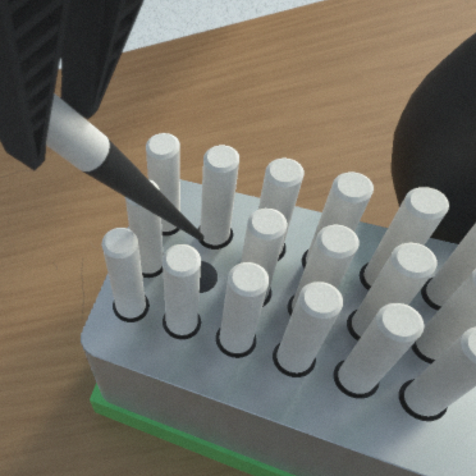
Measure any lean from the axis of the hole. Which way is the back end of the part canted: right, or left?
It's canted left.

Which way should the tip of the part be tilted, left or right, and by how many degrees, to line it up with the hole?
Left, 28 degrees

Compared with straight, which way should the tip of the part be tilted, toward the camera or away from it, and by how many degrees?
Toward the camera, 8°

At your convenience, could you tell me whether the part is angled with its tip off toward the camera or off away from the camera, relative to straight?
Away

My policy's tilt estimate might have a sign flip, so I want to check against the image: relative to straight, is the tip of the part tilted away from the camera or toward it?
The tip is tilted away from the camera.
